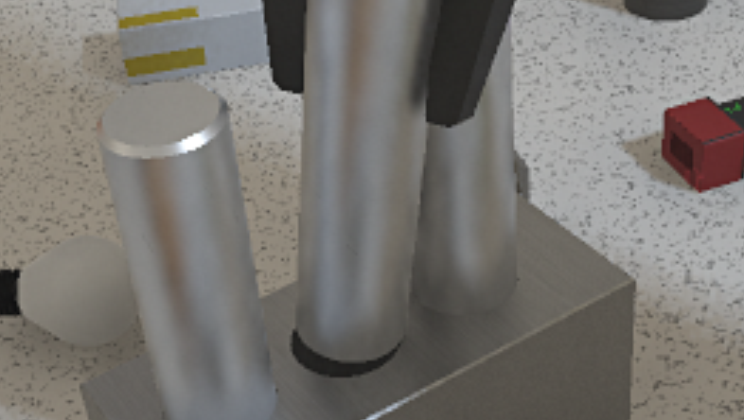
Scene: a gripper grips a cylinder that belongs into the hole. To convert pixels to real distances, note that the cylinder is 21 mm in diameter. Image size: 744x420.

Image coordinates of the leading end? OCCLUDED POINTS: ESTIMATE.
(350, 325)
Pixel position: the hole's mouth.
(345, 338)
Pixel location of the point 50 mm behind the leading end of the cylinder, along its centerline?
(365, 119)
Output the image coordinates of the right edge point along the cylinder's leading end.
(398, 323)
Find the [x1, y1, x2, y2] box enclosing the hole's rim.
[290, 301, 401, 377]
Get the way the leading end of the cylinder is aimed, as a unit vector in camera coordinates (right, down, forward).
[-0.03, 0.73, 0.68]
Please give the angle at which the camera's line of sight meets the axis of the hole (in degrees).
48°
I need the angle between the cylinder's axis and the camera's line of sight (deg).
43°
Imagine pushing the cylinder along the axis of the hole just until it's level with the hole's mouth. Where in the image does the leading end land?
(350, 331)
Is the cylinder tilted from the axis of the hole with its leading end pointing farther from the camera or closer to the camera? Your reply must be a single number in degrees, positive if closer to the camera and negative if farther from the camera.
-6
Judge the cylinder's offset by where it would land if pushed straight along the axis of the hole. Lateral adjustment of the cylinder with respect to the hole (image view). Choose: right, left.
Left
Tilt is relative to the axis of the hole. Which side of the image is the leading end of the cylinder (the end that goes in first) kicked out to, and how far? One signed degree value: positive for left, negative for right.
7°
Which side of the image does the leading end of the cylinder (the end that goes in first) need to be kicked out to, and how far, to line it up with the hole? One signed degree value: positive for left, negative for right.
-7°
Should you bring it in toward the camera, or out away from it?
In toward the camera
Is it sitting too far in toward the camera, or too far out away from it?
Too far out away from it
